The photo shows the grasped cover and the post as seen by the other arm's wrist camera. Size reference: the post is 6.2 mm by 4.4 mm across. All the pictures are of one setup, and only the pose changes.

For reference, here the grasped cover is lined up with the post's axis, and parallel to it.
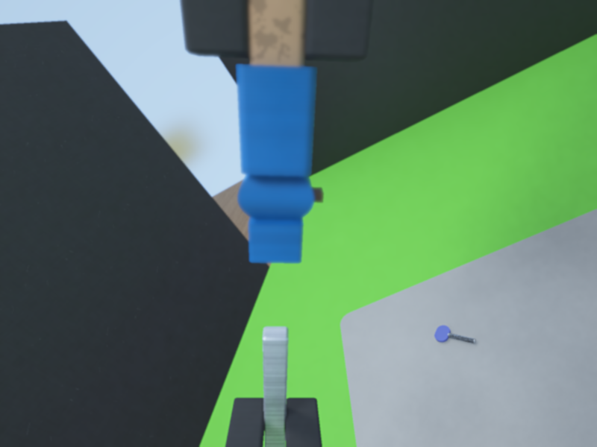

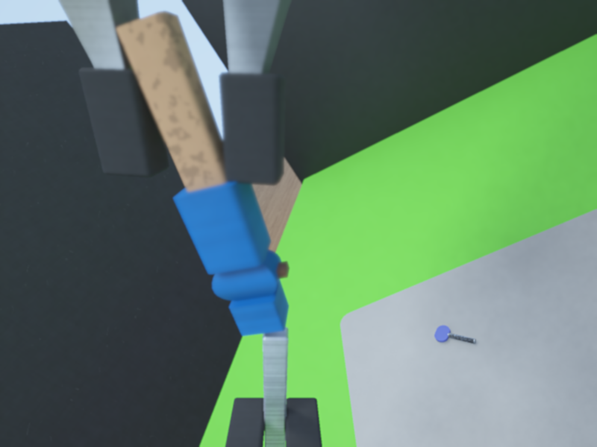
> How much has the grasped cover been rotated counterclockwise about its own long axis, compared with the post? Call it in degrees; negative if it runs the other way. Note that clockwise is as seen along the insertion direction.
-7.0

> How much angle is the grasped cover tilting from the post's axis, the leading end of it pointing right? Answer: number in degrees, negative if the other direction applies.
16.7

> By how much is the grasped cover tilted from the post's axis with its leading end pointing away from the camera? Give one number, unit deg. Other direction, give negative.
-1.3

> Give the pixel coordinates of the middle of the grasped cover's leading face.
(266, 320)

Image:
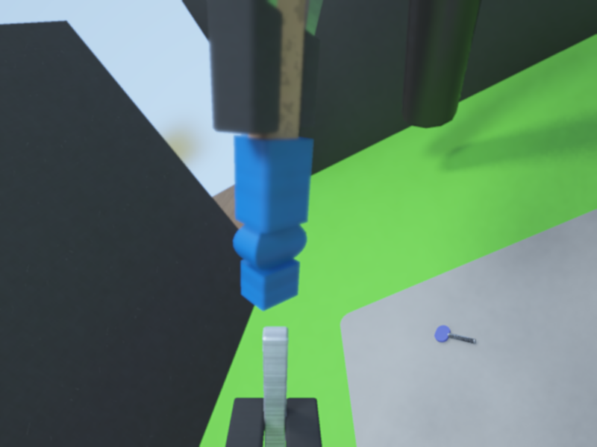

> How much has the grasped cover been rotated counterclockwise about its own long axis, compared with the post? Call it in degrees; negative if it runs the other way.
40.7

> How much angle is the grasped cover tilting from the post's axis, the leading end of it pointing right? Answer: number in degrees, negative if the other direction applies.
-1.4

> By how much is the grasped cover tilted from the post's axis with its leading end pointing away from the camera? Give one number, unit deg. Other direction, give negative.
-4.6

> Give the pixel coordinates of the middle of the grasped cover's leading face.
(269, 294)

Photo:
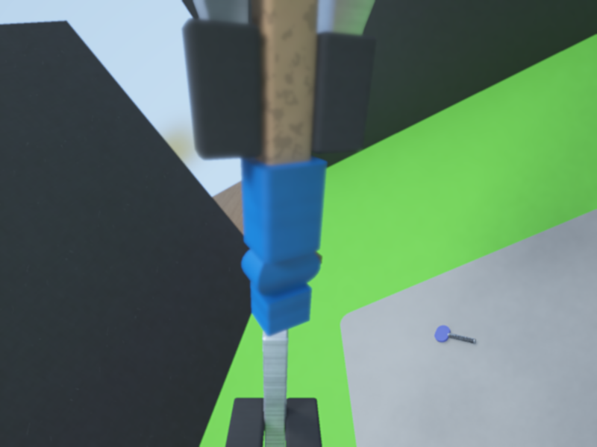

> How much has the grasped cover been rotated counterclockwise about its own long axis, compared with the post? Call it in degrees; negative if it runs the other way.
29.0

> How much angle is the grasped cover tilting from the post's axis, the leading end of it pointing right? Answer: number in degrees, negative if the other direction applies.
0.0

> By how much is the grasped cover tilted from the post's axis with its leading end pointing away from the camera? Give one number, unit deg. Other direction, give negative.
0.0

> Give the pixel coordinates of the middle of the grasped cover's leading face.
(280, 317)

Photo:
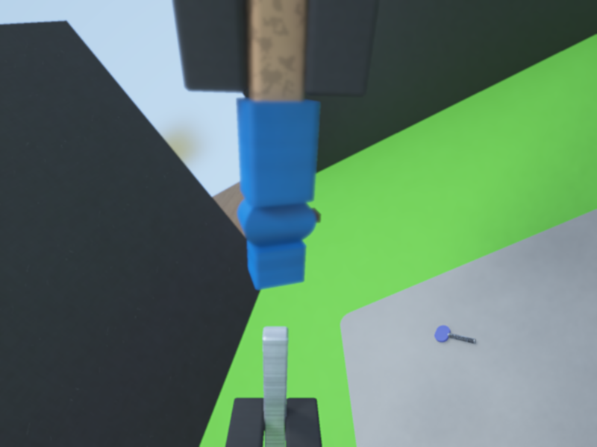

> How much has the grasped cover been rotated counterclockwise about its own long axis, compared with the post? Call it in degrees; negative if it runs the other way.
17.4

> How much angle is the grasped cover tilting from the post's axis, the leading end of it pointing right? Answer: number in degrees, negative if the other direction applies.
0.0

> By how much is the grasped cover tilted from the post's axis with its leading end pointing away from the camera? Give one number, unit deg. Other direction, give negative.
0.0

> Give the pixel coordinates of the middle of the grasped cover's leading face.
(275, 275)

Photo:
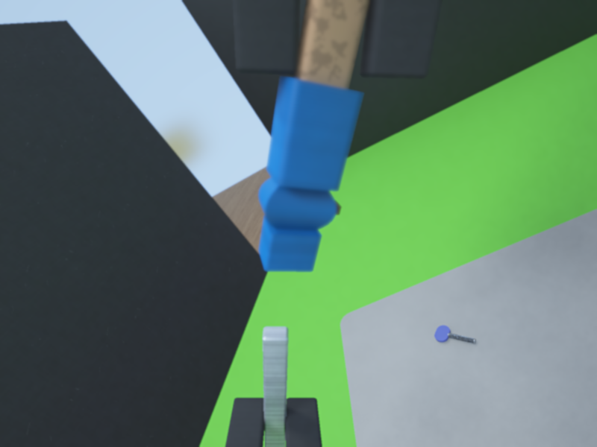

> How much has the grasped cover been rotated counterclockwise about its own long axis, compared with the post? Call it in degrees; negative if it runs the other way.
13.6

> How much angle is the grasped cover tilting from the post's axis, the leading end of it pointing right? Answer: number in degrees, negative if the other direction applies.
-8.7

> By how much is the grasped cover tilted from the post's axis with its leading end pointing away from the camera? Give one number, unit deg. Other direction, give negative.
-0.2

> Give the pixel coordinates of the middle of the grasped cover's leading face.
(285, 260)

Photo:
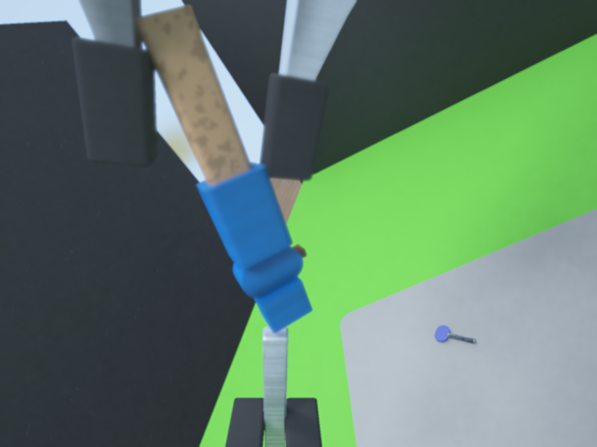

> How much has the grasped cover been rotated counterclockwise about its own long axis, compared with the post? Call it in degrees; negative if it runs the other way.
24.7

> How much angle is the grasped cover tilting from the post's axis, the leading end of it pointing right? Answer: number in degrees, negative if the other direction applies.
19.3

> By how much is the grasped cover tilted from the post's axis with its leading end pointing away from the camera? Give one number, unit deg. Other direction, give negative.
-0.8

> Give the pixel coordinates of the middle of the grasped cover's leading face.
(286, 313)

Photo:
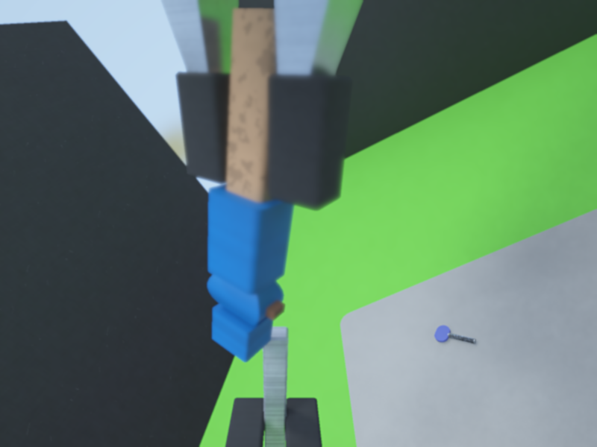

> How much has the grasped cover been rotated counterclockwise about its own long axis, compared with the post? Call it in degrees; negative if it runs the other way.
-35.8

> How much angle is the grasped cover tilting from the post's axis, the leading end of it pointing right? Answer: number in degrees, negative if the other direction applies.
-5.7

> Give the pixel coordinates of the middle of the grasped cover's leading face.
(241, 339)
